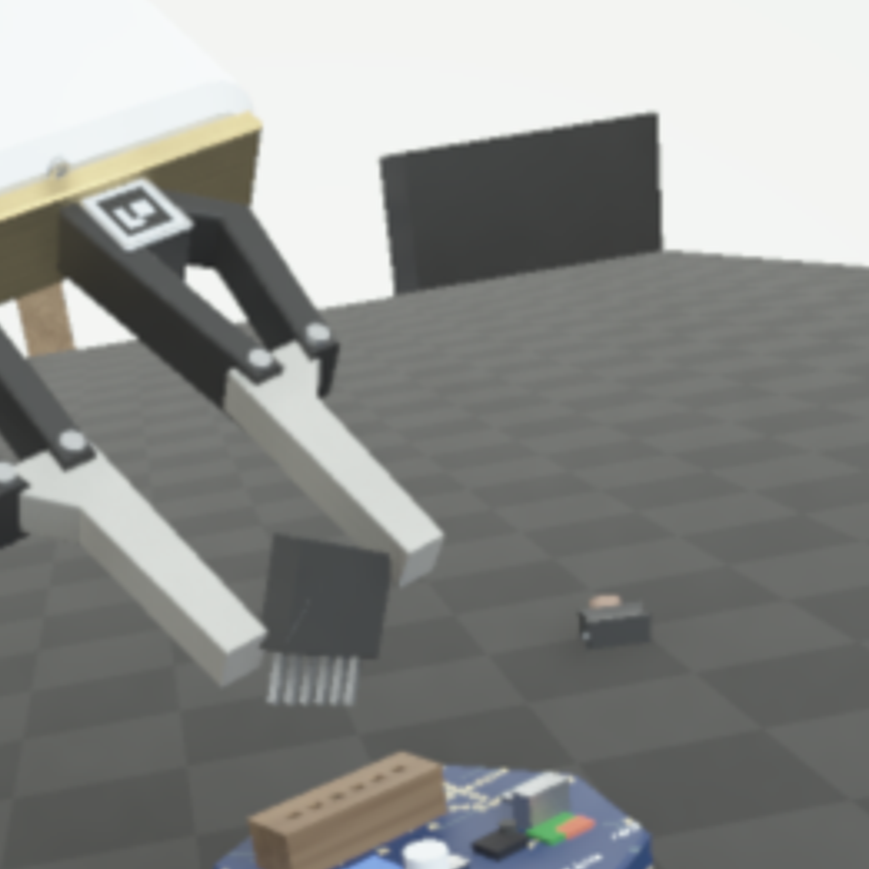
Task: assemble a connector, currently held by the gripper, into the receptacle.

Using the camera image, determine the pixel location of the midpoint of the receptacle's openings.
(346, 791)

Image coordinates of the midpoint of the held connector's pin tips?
(313, 703)

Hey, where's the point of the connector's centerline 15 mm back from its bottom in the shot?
(325, 622)

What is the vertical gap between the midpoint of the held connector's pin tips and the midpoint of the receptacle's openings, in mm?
16

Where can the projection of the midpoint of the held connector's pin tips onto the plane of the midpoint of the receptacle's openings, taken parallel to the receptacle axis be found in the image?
(325, 784)

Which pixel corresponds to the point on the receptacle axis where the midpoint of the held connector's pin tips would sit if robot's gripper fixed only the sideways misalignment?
(334, 709)

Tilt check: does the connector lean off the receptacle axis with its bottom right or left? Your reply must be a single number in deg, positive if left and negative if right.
17

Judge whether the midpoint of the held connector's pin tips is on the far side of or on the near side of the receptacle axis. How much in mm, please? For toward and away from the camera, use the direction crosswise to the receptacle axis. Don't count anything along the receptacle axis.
5 mm to the far side

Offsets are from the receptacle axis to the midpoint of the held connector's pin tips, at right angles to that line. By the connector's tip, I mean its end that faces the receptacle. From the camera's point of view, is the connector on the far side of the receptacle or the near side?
The far side

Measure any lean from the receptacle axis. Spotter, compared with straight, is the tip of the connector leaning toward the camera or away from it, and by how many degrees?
Toward the camera, 14°

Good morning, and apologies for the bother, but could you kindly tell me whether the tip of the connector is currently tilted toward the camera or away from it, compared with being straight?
Toward

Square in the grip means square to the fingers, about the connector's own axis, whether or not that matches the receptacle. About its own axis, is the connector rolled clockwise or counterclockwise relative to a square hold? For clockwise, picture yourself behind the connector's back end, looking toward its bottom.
counterclockwise

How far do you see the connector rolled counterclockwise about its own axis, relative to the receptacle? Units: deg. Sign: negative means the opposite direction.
19
